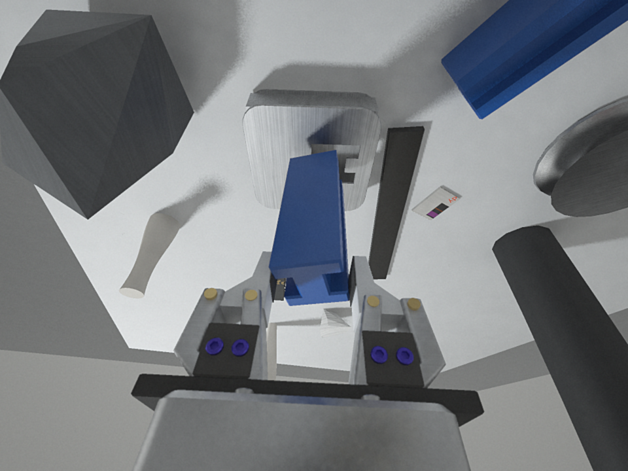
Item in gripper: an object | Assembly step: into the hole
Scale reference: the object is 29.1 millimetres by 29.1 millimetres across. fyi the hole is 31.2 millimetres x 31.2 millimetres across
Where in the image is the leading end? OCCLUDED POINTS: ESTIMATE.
(317, 173)
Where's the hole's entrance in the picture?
(333, 165)
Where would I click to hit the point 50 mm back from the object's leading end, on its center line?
(315, 225)
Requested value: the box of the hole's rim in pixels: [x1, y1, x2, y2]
[310, 144, 359, 183]
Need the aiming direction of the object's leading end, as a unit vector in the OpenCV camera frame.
[0.04, -0.70, 0.71]
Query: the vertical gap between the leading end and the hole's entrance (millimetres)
10.9 mm
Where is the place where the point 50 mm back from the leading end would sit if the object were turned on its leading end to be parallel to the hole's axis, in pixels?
(317, 232)
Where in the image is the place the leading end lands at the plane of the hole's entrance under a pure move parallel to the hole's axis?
(317, 163)
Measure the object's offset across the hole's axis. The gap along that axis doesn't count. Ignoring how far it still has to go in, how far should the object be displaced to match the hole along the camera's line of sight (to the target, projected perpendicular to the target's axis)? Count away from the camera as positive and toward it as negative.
+2.0 mm
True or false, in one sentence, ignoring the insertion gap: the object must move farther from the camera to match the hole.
True, it must move farther from the camera.
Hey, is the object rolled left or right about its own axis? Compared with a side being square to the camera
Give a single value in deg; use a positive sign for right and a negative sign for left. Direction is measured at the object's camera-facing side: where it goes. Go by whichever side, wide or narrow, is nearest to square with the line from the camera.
-14
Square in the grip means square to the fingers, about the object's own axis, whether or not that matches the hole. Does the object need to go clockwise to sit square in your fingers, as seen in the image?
Yes
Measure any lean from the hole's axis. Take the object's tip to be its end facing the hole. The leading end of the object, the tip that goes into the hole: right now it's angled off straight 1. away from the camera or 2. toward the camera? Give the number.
1
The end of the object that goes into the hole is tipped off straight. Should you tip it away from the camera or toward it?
toward
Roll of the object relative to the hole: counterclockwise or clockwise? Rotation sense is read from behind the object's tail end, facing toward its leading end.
counterclockwise
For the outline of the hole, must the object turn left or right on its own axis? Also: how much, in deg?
right, 14 deg
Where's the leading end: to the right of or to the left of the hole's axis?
left
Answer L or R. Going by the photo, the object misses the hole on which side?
L
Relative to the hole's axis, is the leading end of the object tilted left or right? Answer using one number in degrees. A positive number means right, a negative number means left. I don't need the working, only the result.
+1
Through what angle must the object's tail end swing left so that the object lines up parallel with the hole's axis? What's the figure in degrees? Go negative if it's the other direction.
-1
